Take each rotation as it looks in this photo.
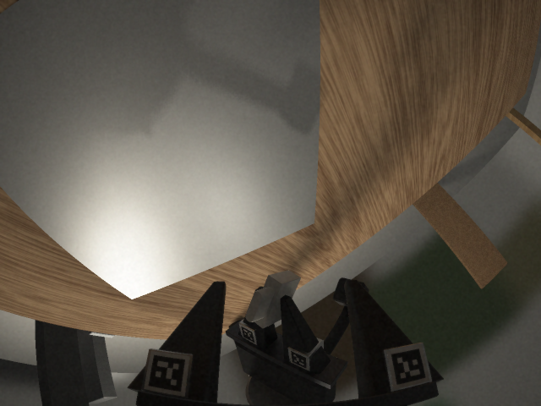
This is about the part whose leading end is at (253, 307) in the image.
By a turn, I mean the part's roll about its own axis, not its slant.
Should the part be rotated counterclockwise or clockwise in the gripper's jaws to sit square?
counterclockwise
